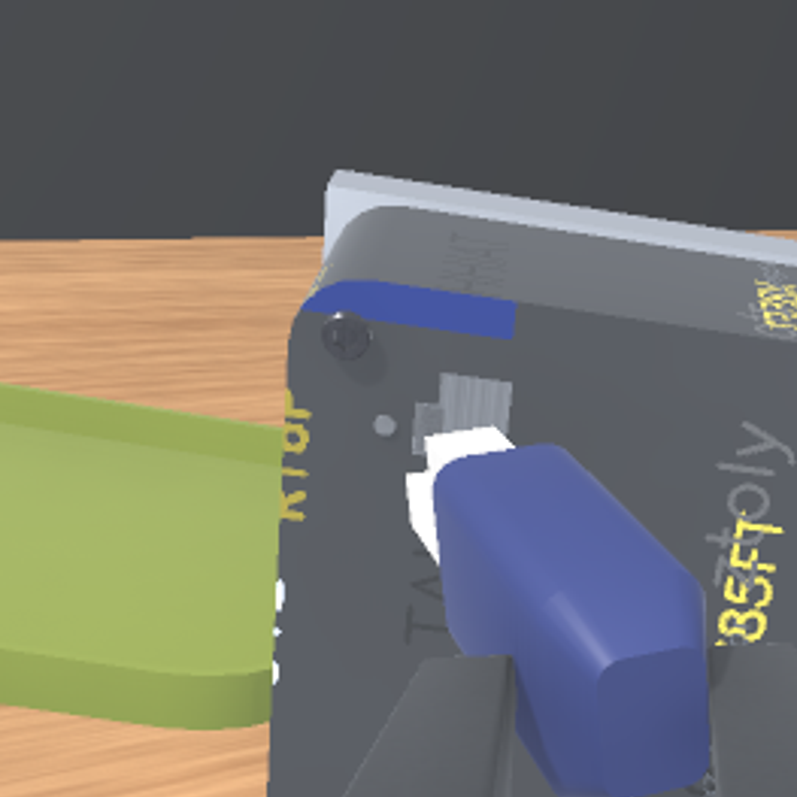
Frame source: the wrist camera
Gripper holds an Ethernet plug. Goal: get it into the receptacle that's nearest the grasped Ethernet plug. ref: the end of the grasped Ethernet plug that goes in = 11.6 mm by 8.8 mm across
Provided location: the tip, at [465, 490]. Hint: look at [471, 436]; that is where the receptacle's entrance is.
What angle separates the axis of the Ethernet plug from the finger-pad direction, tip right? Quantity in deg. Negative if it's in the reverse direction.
-19
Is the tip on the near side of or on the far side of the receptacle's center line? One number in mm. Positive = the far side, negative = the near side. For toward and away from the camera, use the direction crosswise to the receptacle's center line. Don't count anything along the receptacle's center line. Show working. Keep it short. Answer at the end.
Tip at [465, 490], receptacle at [471, 436]
Gap along the axis ≈ 11.3 mm
Pushed straight in, it lands at [472, 449]
Its miss has a component of 12.9 px to the far side
Scale that way ≈ 9.6 px/mm
Offset = 12.9 / 9.6 = 1.3 mm
So: 1.3
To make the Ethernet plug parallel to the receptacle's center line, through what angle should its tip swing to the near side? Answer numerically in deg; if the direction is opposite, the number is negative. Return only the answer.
5
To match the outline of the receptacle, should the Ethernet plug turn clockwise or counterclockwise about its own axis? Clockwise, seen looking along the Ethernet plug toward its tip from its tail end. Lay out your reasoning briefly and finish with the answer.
Across its tip, its midline runs from [419, 497] to [510, 482]
Matched to the receptacle, that would run from [419, 489] to [510, 491]
So it's rolled about 11° counterclockwise
So: clockwise
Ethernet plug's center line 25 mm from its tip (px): [543, 586]
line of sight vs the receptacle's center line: 19°
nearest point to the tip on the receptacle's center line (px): [463, 476]
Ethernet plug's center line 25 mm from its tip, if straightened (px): [446, 599]
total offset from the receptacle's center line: 1.4 mm
